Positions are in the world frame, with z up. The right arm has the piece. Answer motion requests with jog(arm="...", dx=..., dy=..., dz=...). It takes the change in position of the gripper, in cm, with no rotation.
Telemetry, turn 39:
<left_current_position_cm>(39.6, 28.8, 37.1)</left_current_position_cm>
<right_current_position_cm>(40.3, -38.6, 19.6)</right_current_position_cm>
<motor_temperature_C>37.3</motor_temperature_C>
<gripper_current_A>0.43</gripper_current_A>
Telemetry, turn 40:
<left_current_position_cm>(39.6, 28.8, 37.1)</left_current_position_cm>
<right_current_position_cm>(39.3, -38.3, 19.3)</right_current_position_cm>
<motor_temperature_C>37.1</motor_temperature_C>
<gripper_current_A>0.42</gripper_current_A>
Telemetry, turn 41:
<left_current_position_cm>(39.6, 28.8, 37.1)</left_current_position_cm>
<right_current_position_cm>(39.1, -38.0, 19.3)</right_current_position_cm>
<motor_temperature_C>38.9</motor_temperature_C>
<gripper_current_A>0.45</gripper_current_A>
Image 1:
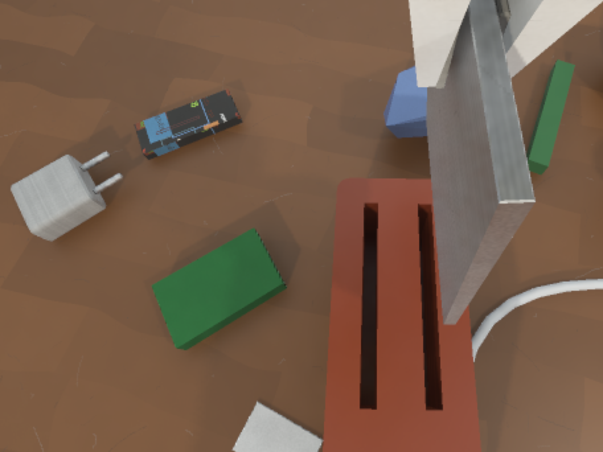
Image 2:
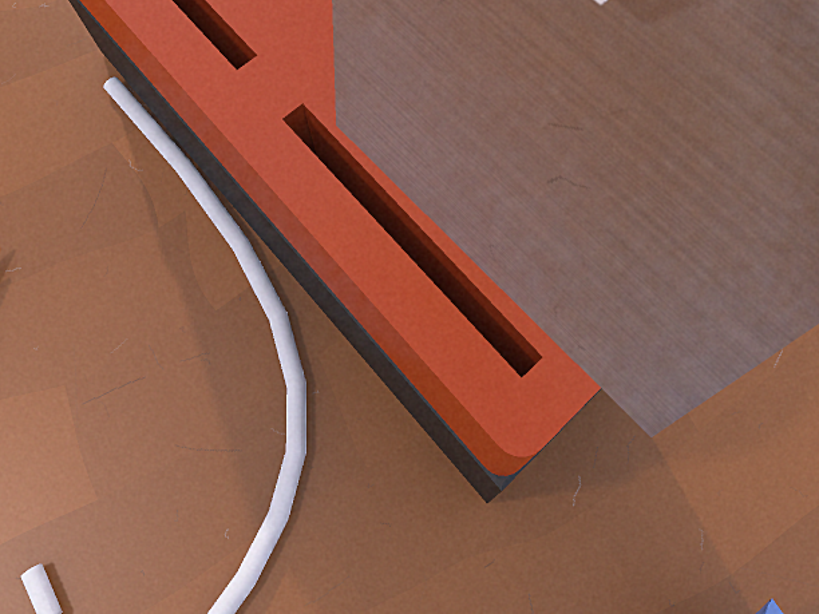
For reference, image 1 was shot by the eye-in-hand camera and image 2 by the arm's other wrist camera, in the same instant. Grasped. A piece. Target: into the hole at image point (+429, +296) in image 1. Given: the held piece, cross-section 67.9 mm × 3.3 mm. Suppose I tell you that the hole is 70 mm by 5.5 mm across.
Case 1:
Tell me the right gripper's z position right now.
19.3

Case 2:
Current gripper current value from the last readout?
0.45 A
